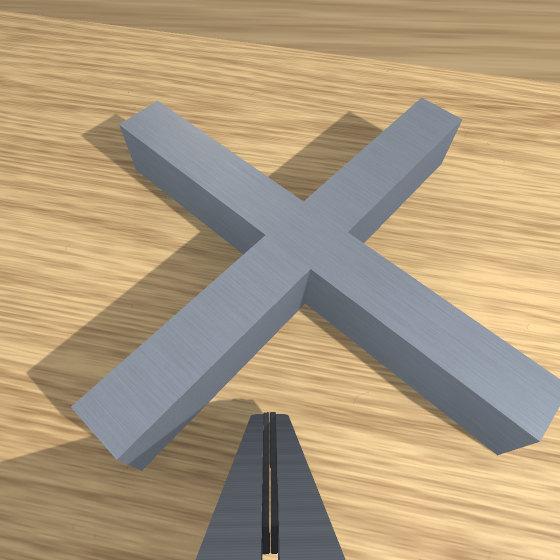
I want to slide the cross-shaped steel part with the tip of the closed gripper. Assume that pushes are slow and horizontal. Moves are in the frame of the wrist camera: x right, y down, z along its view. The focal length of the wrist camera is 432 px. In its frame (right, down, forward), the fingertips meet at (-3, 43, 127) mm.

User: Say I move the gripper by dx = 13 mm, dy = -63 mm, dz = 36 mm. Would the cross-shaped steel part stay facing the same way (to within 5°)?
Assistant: Yes
